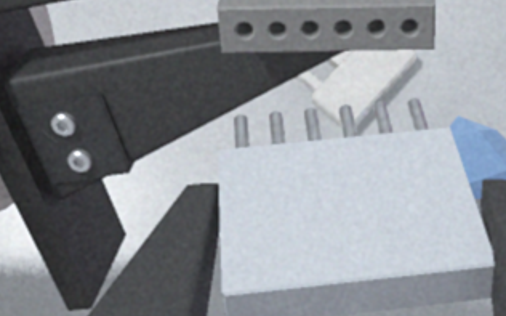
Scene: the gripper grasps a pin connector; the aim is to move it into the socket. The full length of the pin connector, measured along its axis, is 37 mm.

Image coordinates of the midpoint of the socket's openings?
[327, 29]
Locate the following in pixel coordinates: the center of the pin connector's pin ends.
[328, 111]
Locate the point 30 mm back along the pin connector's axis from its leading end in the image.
[354, 257]
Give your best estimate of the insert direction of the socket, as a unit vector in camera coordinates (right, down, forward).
[0.01, -0.55, 0.83]
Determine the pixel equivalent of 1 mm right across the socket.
6.5
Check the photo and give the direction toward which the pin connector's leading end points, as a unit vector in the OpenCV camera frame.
[-0.13, -0.63, 0.77]
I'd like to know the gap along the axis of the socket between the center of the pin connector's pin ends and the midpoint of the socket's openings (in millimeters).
13 mm
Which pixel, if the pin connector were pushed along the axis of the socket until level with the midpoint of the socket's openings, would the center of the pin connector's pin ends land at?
[331, 69]
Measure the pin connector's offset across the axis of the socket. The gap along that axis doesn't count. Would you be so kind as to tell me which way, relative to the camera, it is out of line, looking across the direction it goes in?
Away from the camera
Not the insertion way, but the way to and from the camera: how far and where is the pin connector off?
7 mm too far from the camera
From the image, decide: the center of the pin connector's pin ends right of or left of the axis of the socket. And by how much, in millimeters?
right, 1 mm
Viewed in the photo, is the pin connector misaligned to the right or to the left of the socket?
Right
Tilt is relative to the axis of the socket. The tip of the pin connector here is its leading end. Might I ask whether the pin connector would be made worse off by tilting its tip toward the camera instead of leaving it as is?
Yes
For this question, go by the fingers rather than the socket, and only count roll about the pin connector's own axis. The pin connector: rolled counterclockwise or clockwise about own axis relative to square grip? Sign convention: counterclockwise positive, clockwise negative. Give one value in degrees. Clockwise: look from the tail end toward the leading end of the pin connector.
0
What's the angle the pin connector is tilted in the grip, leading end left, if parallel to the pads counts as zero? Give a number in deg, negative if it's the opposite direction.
8
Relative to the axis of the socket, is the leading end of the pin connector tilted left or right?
left
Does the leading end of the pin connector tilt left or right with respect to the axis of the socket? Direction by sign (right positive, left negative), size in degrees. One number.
-9
